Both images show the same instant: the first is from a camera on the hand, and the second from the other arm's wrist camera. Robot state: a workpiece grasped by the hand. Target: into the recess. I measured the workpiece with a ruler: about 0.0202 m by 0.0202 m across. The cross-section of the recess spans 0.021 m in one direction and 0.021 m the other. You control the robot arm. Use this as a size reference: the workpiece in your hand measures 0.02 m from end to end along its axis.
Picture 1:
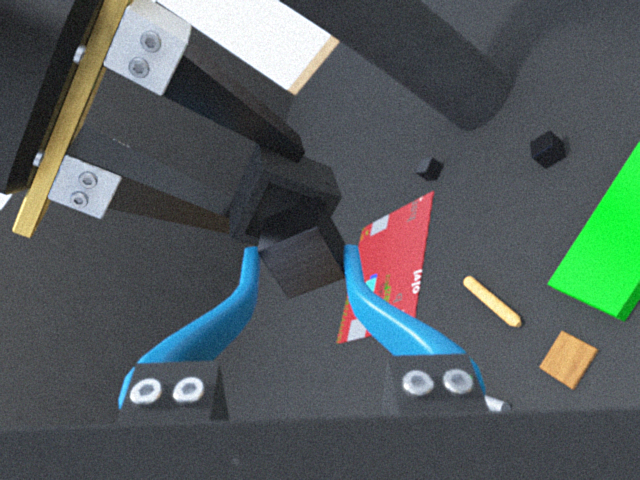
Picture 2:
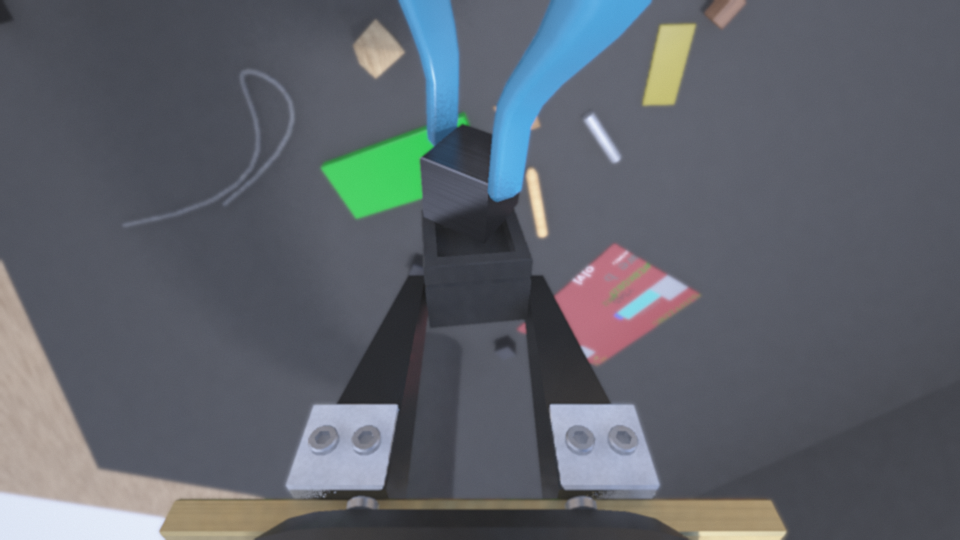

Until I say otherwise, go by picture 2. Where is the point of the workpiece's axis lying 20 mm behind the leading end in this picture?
(474, 151)

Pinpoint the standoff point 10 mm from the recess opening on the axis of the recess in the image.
(472, 201)

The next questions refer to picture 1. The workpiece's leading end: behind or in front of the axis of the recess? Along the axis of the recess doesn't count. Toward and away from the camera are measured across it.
behind

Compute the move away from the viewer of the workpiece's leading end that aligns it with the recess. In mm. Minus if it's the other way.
-4.6

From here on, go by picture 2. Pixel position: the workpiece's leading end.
(471, 210)

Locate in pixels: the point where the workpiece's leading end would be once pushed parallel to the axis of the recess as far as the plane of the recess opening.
(471, 218)

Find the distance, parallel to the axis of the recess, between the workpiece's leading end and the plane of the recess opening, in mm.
2.5 mm

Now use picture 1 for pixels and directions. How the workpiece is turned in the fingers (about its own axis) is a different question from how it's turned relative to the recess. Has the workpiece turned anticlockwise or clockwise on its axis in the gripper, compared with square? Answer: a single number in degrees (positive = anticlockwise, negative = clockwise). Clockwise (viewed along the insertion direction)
26

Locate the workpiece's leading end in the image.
(305, 230)

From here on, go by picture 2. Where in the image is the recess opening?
(472, 232)

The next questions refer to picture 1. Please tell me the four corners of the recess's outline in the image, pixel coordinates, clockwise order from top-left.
(269, 182), (327, 203), (300, 251), (244, 233)

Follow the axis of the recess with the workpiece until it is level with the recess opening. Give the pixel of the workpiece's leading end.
(304, 226)

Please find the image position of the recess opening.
(285, 218)

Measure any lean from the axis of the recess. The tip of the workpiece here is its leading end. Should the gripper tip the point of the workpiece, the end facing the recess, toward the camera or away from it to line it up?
Toward the camera

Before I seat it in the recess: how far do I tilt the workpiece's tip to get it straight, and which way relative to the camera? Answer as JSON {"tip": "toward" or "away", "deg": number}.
{"tip": "toward", "deg": 5}

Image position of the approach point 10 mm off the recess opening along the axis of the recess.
(288, 235)

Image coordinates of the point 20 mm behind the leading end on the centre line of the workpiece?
(302, 264)

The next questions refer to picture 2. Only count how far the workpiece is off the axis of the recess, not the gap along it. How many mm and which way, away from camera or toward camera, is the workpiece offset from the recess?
7.4 mm away from the camera.
